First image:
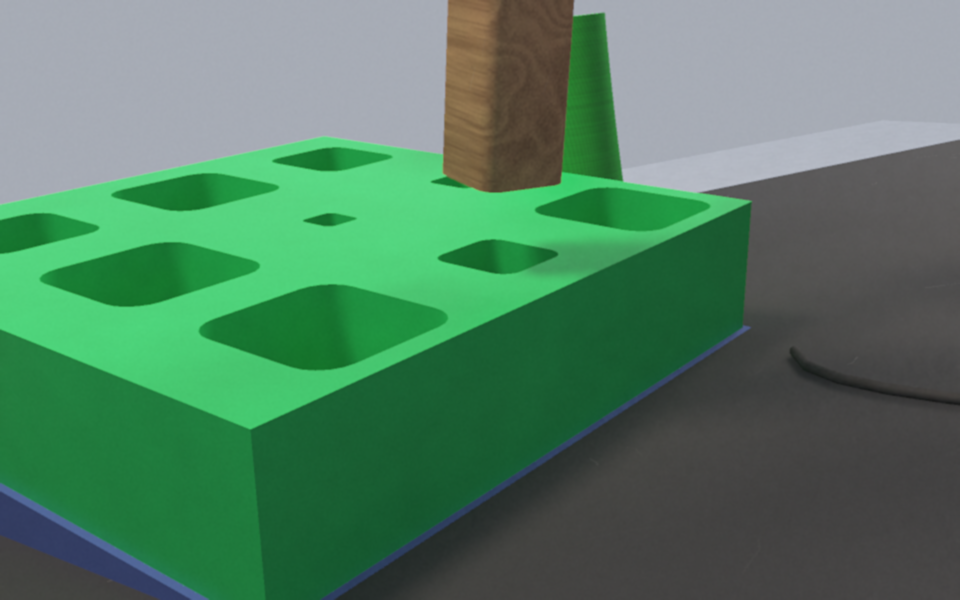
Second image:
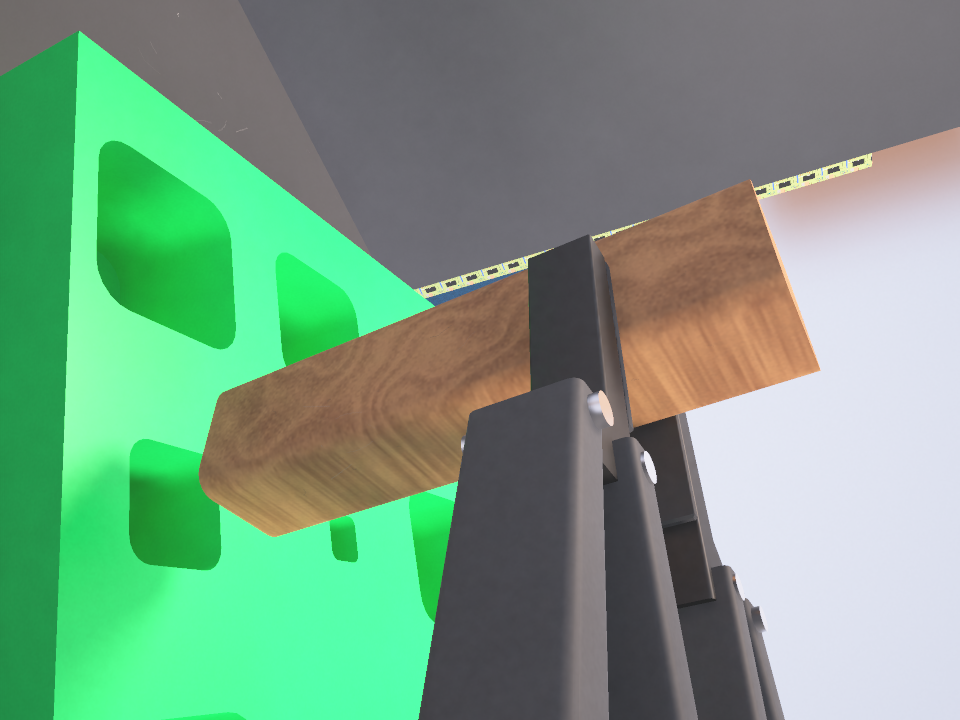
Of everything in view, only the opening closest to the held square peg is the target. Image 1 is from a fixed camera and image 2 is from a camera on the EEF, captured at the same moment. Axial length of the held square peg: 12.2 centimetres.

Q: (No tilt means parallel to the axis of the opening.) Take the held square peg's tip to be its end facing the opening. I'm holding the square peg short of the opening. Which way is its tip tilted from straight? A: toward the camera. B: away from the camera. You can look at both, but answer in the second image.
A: B
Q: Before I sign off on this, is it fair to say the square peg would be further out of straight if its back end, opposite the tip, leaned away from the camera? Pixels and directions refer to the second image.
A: No
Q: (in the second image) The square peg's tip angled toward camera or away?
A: away
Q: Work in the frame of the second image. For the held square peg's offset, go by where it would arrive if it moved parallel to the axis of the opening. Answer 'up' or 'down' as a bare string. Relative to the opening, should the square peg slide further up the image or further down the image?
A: down
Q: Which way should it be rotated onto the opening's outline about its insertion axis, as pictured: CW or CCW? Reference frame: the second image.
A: CCW
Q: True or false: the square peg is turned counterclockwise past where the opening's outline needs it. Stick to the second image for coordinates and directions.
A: False
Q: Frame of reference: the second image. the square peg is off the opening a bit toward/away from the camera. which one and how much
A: toward, 2.3 mm
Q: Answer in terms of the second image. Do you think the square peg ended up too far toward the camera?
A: Yes
